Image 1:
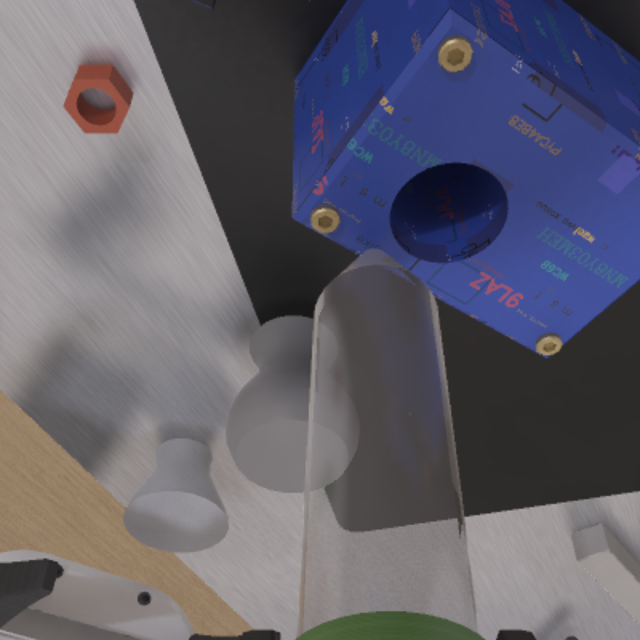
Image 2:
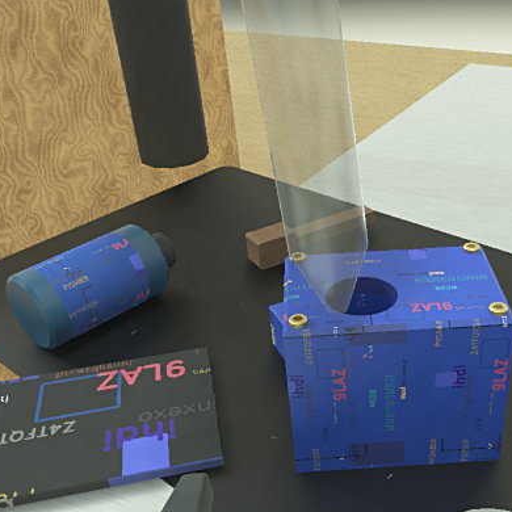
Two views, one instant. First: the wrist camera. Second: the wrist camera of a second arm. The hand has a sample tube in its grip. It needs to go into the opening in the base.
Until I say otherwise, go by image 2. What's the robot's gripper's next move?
Swing the sample tube's tail end 6° right and 4° closer to the camera, pivoting on its tip. Shift the sample tube 8 mm right and 17 mm farther from the camera. Then guide it straight in.
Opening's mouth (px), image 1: (448, 215)
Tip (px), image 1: (373, 261)
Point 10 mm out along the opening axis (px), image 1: (453, 241)
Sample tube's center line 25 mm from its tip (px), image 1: (376, 322)
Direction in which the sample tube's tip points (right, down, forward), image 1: [0.04, -0.67, 0.74]
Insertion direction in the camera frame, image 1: [0.00, -0.76, 0.66]
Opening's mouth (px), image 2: (361, 295)
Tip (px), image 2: (338, 309)
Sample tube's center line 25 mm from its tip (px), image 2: (327, 243)
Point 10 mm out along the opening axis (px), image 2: (361, 272)
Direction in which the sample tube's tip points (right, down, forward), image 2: [0.13, 0.85, 0.50]
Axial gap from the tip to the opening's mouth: 5 mm
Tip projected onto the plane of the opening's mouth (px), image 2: (338, 322)
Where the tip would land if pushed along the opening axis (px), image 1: (372, 247)
